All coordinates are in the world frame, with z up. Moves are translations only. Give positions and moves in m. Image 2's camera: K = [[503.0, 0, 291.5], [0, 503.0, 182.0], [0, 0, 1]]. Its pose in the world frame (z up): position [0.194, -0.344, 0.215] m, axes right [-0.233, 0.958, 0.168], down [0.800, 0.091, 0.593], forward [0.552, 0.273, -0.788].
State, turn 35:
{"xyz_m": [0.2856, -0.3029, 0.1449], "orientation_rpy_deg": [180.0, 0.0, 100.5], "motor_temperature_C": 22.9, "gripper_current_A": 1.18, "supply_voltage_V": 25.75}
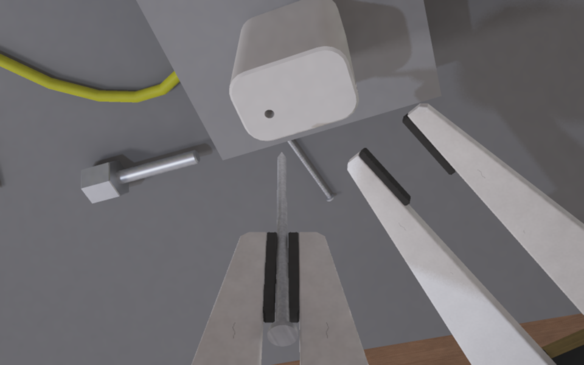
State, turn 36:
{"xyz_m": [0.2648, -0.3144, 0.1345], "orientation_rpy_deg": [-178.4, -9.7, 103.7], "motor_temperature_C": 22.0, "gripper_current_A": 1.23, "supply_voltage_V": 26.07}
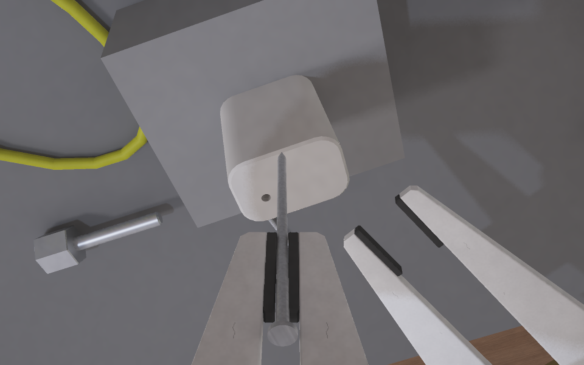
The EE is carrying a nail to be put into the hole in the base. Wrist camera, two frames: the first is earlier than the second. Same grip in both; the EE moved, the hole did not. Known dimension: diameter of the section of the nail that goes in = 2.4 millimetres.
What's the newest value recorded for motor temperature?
22.0 C
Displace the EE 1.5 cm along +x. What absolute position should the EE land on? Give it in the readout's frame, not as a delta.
[0.2798, -0.3144, 0.1345]
